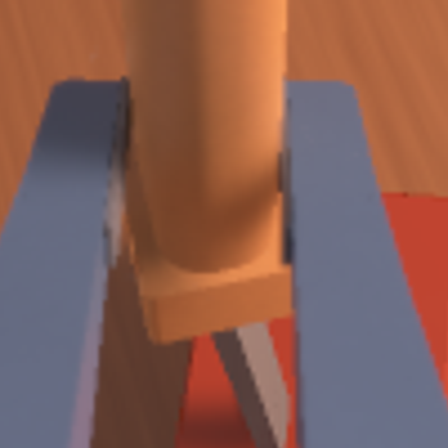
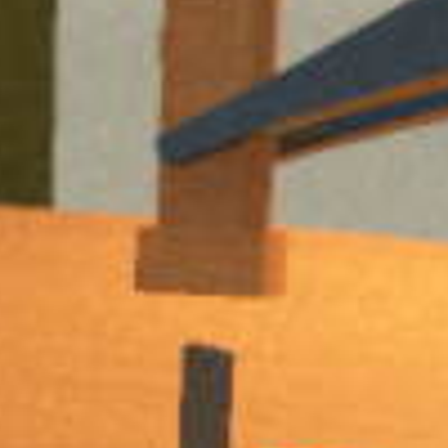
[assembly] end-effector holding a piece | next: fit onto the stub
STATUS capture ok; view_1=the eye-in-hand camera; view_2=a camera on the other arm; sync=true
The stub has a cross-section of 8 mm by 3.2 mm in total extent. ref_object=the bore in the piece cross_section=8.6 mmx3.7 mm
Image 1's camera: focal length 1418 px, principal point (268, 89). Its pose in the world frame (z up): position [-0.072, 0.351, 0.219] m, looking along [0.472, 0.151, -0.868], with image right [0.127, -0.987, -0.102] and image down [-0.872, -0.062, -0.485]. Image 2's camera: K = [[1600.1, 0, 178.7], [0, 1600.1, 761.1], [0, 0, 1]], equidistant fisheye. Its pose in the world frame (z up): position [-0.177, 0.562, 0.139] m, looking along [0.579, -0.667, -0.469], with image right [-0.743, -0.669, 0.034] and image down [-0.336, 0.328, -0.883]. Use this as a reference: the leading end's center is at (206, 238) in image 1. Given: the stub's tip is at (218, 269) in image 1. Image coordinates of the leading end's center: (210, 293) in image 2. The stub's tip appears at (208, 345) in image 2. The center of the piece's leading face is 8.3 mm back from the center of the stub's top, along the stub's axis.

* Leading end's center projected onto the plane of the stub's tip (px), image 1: (217, 270)
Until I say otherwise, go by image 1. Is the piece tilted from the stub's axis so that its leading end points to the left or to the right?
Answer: Left
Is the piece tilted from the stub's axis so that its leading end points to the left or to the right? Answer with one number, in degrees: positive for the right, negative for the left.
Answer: -8
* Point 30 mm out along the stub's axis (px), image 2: (216, 153)
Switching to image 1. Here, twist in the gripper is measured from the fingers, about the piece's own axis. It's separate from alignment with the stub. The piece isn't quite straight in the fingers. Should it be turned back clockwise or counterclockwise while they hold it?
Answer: It should be turned back clockwise, 13 degrees.
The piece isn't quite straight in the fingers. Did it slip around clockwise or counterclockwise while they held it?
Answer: It slipped around counterclockwise, 13 degrees.
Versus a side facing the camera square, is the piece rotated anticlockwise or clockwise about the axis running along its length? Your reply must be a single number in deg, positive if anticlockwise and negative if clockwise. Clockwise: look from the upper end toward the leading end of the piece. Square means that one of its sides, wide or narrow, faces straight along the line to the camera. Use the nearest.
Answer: +11
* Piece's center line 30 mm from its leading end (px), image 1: (200, 64)
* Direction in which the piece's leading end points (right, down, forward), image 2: [-0.04, 0.94, 0.33]
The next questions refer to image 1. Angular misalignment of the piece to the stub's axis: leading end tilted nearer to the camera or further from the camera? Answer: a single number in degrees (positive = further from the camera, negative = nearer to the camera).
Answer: -2
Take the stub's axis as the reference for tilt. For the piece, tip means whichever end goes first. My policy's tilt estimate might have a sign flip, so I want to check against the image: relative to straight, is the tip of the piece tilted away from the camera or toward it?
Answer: The tip is tilted toward the camera.
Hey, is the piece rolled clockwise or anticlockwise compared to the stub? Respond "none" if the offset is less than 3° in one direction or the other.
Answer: Anticlockwise
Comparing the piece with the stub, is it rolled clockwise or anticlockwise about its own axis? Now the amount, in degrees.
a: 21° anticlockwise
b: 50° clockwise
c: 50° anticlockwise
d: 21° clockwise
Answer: a
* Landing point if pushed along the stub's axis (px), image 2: (208, 345)
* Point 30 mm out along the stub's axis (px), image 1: (171, 136)
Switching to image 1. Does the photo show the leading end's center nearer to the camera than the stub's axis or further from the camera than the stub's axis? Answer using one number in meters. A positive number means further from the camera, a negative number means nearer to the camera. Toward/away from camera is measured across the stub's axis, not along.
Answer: 0.000
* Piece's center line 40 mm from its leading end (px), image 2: (221, 35)
